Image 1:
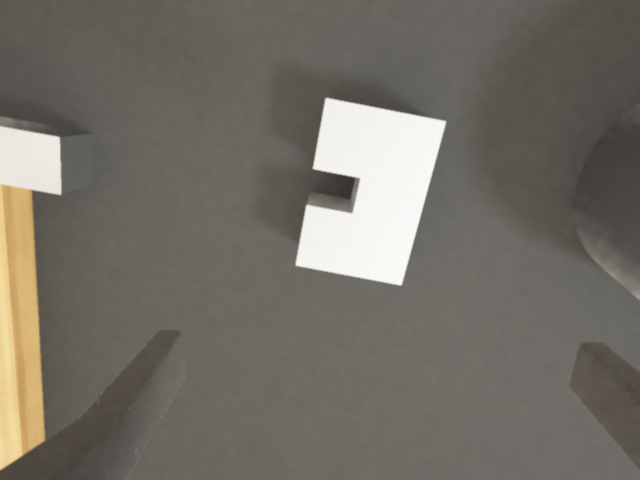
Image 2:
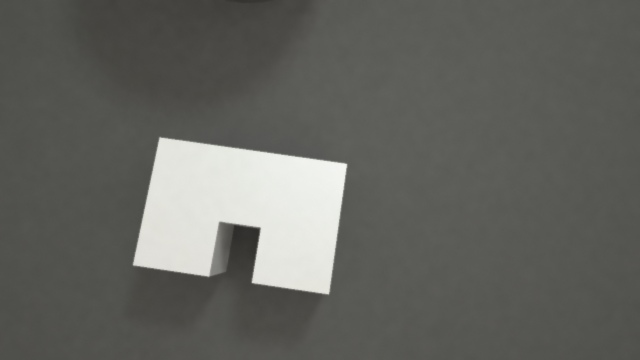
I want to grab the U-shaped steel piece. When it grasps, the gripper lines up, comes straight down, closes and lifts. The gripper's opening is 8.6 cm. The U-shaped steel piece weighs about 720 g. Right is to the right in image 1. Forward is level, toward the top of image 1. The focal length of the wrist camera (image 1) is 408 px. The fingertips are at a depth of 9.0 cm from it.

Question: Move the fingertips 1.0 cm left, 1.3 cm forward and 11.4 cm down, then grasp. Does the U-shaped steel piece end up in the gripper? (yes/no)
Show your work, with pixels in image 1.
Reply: Open fingertips: (244, 192) and (424, 195)
Their height above the table: 0.9 cm
Way in: clear.
The fingers overlap it by 2.0 cm from their tips.
Width at the pads: 5.0 cm
Once gripped, the pads press on it about 5° from head-on.
Weight: about 720 g
Center of mass: (367, 191), 0.5 cm horizontally from the middle of where it's gripped
The pads can hold that.
Answer: yes

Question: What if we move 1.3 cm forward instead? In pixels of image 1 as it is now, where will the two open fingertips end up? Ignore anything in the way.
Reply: (177, 301) and (586, 312)

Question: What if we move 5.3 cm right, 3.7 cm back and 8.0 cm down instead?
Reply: (379, 323) and (581, 329)
